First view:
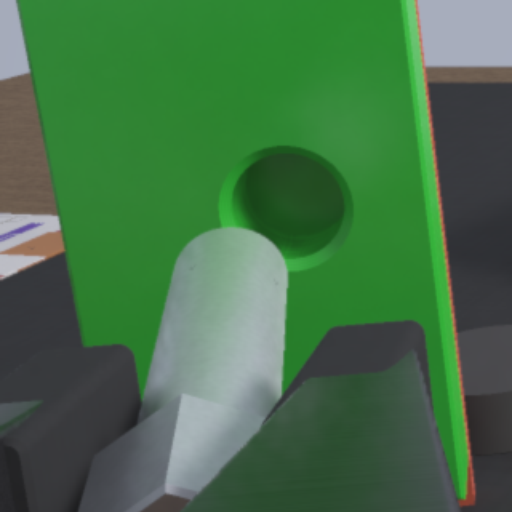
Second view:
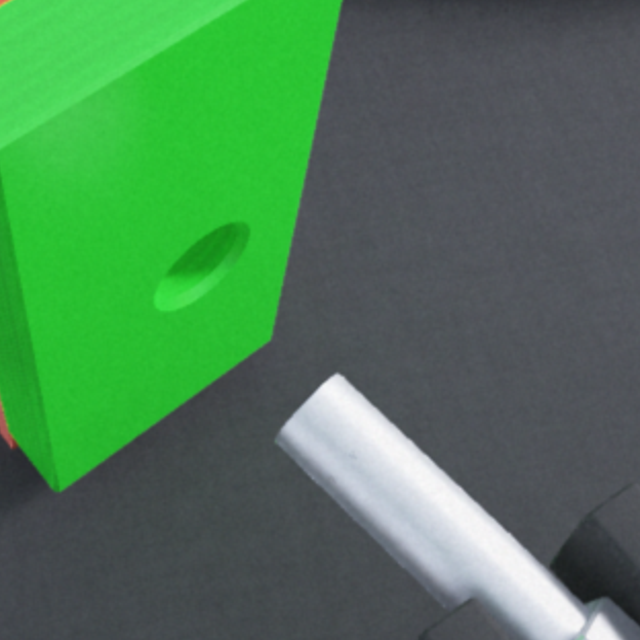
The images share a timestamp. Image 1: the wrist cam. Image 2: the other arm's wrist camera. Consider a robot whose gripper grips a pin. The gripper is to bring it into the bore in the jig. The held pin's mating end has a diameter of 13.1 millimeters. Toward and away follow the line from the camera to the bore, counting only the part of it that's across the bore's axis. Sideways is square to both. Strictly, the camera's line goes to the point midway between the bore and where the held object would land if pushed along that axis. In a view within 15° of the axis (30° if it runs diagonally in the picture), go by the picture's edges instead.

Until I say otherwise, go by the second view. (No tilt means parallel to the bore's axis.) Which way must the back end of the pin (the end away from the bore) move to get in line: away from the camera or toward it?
Toward it

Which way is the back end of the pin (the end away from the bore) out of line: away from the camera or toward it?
Away from the camera

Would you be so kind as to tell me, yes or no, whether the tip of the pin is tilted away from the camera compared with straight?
No

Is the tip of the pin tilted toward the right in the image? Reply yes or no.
no

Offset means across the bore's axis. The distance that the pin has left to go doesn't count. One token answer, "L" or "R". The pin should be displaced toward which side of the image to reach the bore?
R

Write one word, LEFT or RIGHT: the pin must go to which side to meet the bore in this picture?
RIGHT
